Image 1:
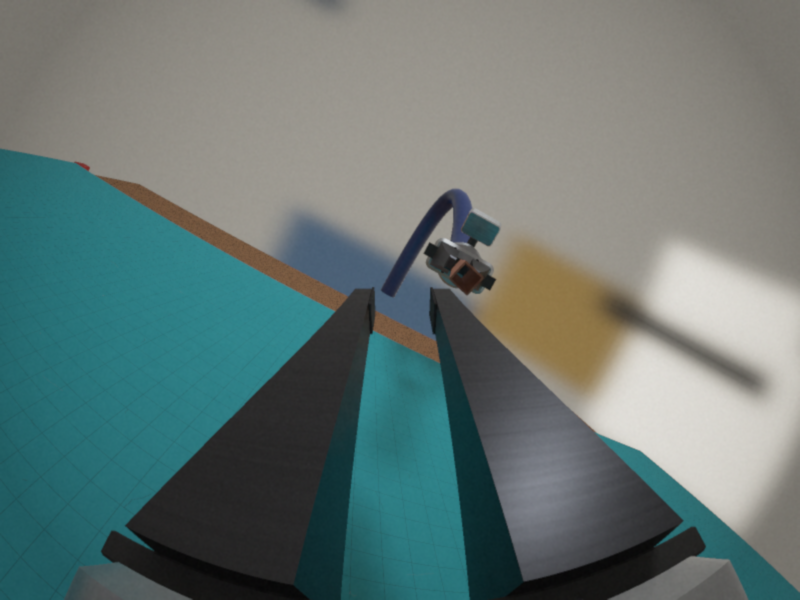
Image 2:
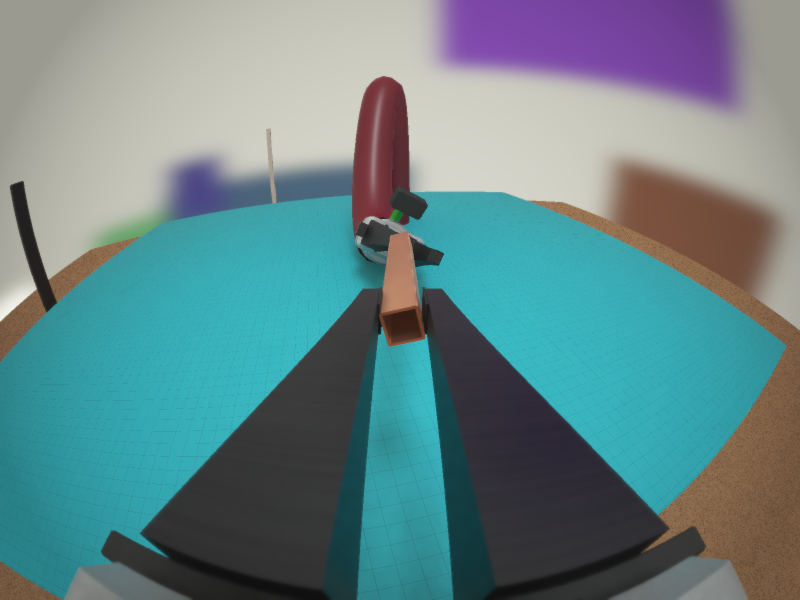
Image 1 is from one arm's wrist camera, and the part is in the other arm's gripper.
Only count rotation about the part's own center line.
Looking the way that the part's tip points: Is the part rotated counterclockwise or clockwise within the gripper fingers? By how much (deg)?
13.8 degrees counterclockwise
